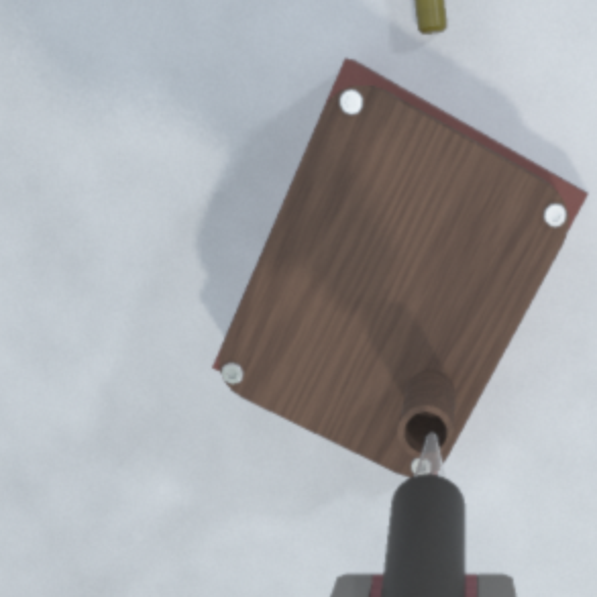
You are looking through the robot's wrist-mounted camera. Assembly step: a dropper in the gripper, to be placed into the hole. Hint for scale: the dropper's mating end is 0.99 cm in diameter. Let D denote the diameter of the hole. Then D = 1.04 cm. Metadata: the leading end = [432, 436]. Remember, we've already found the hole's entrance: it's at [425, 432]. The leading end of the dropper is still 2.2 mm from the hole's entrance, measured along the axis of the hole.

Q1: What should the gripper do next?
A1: Tilt the dropper's rear end 10° to the near side, pivoting on its leading end. Shift the dropper 1.6 mm left. Then guide it straight in.
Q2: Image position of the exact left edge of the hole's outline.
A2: [404, 430]
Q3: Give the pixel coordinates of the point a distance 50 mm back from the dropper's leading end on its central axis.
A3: [425, 552]
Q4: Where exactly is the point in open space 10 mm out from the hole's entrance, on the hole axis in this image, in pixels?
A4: [424, 445]
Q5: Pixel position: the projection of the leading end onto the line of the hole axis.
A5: [425, 435]
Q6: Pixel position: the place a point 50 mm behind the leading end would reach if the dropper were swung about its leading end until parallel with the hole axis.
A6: [423, 514]
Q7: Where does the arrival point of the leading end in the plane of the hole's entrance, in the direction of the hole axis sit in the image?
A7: [432, 433]
